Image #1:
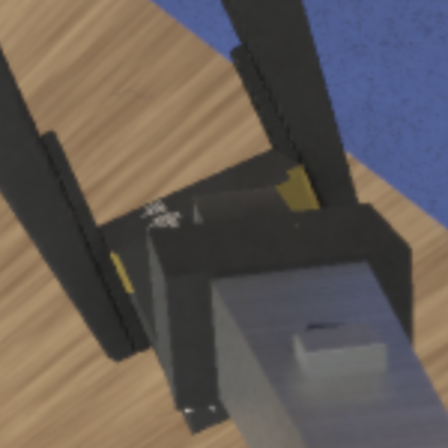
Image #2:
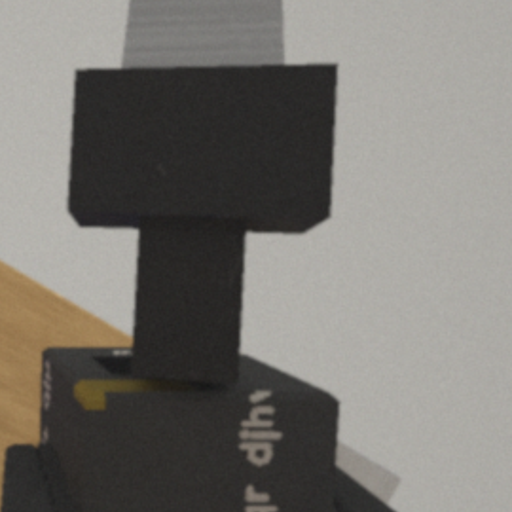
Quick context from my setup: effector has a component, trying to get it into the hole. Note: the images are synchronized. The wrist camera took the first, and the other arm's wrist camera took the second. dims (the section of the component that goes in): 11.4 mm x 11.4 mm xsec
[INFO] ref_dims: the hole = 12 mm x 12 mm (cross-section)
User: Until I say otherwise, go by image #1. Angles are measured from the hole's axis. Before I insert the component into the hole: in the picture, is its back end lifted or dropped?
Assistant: Dropped
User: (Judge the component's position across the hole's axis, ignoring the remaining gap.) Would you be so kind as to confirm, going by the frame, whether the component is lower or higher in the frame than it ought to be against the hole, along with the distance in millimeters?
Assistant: Higher, 10 mm
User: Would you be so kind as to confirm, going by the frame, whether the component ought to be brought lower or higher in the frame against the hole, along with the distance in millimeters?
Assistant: Lower, 10 mm
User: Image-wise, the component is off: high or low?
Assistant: High
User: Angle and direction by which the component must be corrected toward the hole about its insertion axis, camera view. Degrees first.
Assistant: 17° counterclockwise
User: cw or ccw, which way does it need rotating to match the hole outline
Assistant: ccw
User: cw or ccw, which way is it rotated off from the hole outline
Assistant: cw
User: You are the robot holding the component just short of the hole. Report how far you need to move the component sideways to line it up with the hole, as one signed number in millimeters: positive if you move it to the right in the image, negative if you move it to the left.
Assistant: +6 mm
